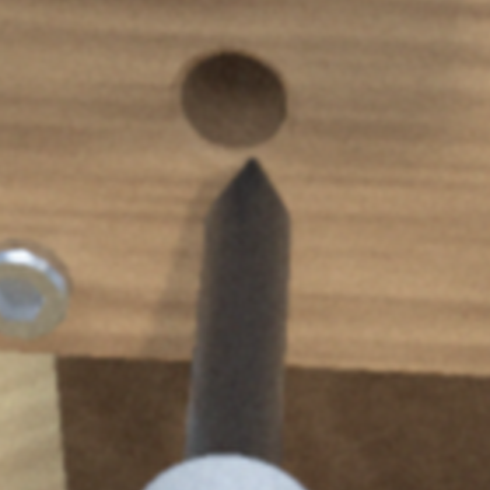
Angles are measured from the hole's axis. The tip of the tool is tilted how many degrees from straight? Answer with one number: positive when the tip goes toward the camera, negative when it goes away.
-4°

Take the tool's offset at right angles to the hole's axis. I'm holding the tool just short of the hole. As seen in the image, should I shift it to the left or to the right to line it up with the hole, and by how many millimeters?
To the left, 1.9 mm

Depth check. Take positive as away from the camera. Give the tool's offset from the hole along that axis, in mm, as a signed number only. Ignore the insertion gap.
+1.8

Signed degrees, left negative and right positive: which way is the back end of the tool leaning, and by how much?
+5°

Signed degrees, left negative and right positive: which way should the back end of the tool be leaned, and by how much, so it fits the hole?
-5°
